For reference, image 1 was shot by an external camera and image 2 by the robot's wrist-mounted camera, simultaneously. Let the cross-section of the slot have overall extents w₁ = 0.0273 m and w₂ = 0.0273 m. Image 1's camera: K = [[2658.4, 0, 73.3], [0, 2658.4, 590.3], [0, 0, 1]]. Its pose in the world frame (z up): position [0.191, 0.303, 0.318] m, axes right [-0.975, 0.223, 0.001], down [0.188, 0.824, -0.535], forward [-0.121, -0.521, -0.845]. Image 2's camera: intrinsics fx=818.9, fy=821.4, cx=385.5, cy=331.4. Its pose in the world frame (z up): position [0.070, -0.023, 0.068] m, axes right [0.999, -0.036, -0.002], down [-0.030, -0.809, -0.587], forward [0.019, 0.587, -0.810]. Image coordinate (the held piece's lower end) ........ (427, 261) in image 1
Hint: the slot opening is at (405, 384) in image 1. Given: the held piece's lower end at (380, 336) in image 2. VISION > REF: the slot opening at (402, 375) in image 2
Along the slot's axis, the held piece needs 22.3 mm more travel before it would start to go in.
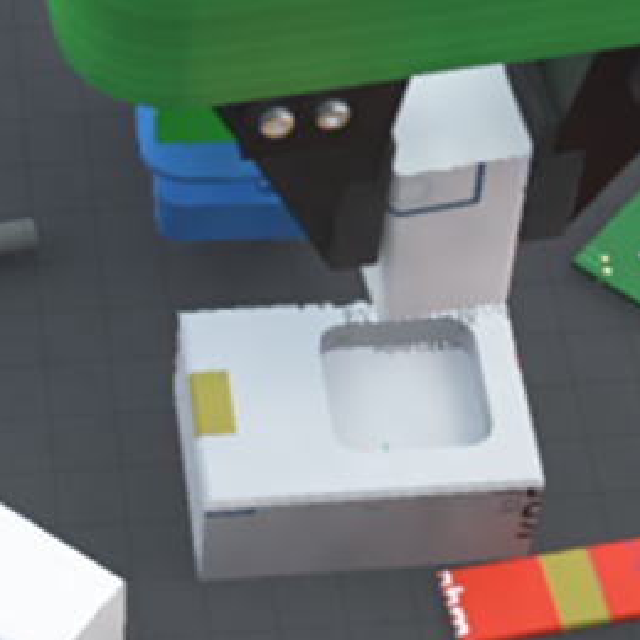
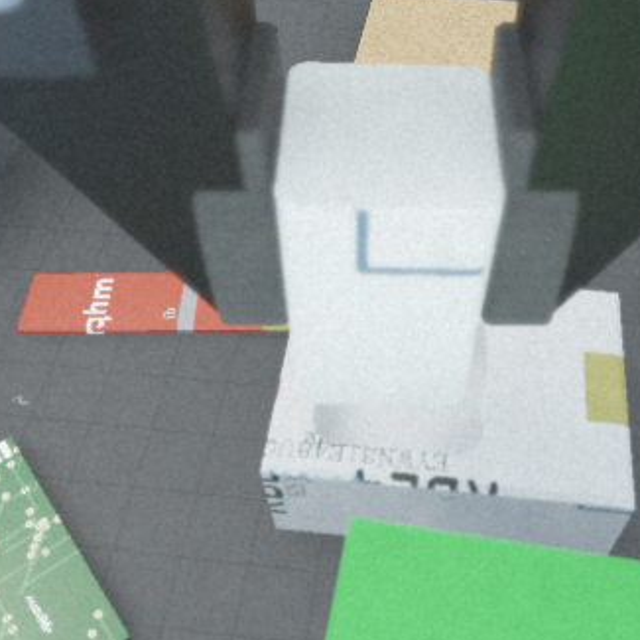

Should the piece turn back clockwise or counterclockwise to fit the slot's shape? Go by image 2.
clockwise
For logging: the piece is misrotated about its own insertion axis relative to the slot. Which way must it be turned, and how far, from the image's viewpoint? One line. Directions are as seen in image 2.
clockwise 6.1 degrees
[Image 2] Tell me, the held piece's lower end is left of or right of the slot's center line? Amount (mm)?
left, 3.4 mm
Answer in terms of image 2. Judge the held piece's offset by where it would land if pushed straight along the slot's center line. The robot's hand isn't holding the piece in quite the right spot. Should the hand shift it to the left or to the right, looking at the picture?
It should shift it to the right.
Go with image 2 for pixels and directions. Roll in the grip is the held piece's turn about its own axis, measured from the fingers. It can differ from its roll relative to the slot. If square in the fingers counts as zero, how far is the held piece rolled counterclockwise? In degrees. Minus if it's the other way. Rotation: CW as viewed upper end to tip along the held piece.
0.0
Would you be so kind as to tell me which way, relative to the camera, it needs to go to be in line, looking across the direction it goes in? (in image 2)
Away from the camera
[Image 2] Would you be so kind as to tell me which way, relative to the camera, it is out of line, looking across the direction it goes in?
Toward the camera
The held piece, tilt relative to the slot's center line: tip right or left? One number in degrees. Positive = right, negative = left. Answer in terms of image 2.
-1.9
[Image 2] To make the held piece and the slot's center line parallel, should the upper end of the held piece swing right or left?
left
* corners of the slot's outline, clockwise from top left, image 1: (315, 326), (471, 315), (498, 444), (336, 454)
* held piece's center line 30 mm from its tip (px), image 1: (443, 138)
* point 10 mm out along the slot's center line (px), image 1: (411, 348)
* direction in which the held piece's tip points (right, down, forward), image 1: [0.03, 0.53, 0.85]
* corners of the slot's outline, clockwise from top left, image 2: (332, 303), (488, 316), (482, 457), (307, 440)
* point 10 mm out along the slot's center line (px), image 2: (403, 340)
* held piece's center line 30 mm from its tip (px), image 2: (387, 174)
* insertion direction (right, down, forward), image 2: [0.00, 0.59, 0.81]
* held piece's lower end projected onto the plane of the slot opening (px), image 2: (381, 417)
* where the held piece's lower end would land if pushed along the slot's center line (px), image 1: (412, 344)
